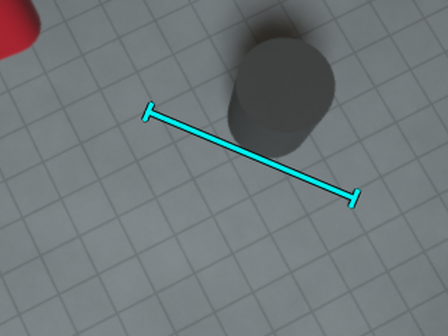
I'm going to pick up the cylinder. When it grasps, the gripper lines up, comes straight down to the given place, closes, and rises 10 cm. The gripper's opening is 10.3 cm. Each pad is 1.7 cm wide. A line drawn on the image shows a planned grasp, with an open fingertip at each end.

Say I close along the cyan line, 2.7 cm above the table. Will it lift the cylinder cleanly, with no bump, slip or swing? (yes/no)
no
